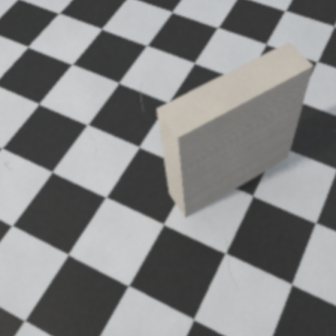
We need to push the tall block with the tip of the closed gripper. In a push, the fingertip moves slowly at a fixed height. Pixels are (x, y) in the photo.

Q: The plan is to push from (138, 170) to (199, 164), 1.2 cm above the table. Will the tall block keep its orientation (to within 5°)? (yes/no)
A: no
